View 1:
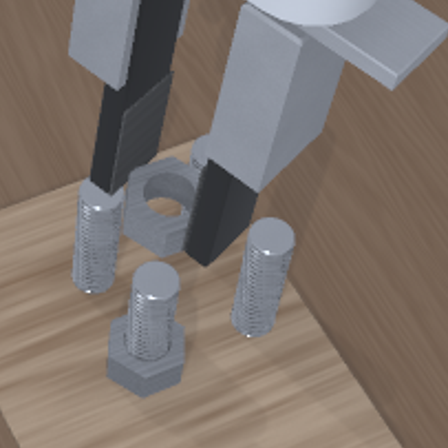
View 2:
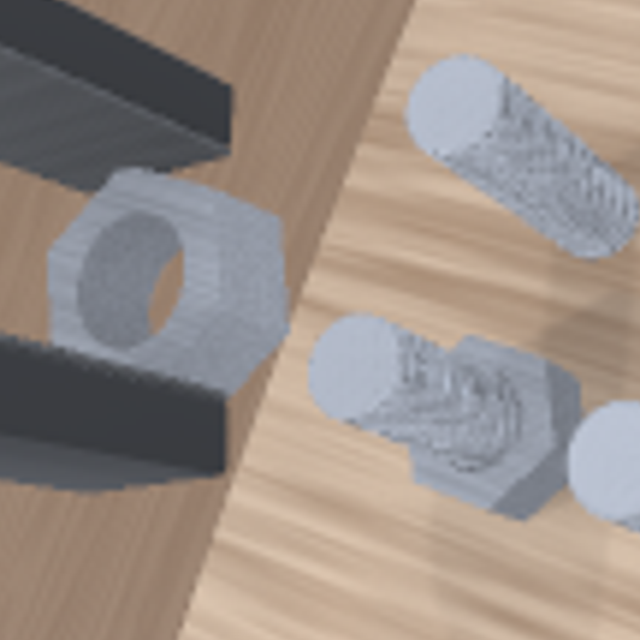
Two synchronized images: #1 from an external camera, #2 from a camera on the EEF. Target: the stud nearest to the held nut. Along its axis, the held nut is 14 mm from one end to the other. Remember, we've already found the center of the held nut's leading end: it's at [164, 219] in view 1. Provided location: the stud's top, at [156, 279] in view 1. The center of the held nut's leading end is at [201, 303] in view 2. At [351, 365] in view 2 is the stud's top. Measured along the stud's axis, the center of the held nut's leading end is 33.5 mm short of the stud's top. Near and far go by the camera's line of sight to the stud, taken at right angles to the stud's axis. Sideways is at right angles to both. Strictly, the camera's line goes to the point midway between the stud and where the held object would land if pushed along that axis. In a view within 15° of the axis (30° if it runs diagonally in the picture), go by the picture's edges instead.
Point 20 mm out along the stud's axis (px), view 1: [162, 243]
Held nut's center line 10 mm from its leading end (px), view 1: [168, 200]
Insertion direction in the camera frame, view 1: [-0.01, 0.62, 0.79]
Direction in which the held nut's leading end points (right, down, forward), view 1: [-0.05, 0.59, 0.81]
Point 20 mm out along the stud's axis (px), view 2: [269, 330]
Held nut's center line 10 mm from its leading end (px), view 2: [149, 286]
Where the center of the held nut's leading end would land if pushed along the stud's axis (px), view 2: [346, 364]
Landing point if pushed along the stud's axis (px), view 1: [154, 280]
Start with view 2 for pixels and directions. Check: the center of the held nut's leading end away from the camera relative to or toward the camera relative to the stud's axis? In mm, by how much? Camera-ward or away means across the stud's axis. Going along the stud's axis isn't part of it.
Away, 1 mm
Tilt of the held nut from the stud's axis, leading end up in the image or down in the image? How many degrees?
Up, 3 degrees
